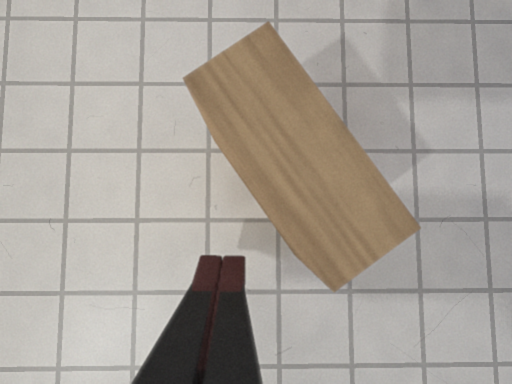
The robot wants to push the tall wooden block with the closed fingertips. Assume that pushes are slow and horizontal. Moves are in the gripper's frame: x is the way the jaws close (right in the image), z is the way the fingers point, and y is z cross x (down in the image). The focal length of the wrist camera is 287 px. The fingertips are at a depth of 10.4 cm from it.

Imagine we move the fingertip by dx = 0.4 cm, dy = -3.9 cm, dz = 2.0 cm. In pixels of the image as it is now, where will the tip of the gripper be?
[237, 149]

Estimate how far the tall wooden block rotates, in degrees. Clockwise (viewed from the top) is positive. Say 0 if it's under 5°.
20

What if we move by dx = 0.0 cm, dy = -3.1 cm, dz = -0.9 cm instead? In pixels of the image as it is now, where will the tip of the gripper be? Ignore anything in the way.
[217, 198]
